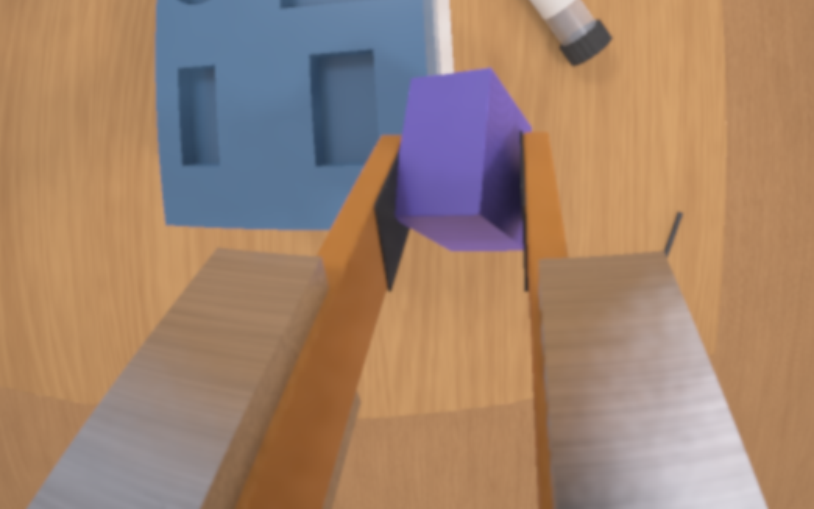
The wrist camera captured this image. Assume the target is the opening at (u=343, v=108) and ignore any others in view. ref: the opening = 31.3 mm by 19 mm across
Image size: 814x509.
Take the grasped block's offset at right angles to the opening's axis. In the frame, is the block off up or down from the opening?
down
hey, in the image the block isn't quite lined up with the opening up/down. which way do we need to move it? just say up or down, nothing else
up
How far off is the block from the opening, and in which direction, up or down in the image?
18.6 mm down
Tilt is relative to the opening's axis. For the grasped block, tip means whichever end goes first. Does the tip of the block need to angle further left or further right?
Further left
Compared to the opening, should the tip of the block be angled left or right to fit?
Left.
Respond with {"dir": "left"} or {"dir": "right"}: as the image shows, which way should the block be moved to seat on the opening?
{"dir": "left"}
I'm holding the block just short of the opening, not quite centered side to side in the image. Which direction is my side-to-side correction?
Leftward.
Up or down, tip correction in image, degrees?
Up 26°
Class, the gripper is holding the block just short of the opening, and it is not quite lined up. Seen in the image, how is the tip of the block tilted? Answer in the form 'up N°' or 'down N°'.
down 26°
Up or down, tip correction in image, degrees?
Up 26°
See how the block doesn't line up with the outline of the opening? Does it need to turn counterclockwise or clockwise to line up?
counterclockwise
